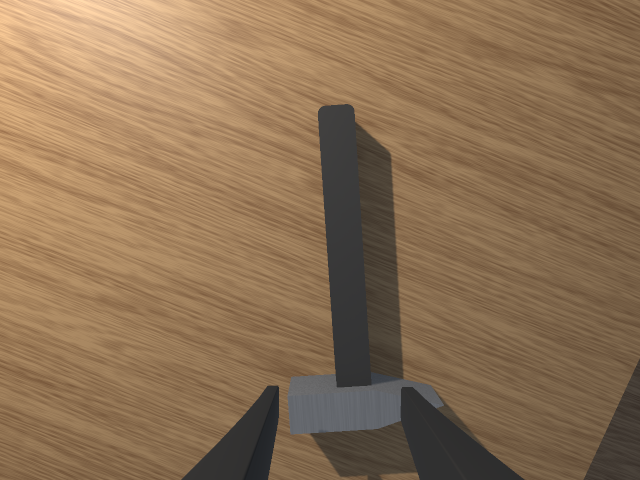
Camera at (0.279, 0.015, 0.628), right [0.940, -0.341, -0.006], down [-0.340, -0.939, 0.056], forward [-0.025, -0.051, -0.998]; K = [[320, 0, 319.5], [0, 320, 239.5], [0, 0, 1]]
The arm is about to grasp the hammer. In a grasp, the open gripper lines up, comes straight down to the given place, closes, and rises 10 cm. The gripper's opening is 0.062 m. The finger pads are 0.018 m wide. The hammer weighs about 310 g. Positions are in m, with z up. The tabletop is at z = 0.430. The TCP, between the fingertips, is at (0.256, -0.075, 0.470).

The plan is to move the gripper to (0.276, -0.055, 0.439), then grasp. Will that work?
Yes

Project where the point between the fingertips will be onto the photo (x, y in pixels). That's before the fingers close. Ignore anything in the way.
(355, 331)

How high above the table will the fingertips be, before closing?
0.009 m

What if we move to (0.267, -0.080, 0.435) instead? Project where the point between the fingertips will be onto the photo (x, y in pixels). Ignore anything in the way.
(355, 373)

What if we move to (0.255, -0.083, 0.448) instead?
(340, 394)

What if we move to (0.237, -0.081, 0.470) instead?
(308, 426)

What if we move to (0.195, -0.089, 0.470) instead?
(237, 465)

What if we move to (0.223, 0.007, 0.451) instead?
(232, 267)

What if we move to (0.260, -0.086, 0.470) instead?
(354, 418)

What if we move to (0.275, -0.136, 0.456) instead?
(407, 476)

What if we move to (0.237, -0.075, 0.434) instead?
(307, 379)
